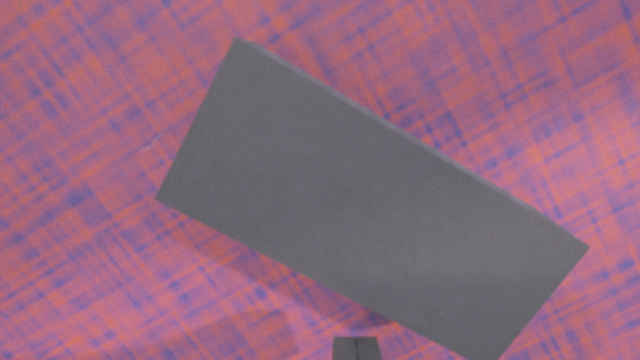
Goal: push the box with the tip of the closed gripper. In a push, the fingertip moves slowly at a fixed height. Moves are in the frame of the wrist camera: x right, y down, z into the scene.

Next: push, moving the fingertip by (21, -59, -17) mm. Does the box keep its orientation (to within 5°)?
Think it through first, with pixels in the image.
The push goes from (353, 358) to (443, 146).
In the image, it goes mostly up.
The center of mass is at (369, 203). Projected to the push's height, it's at (373, 212).
The push's line passes right of the center of mass.
Pushing up, right of the center of mass, turns it counterclockwise.
Answer: No
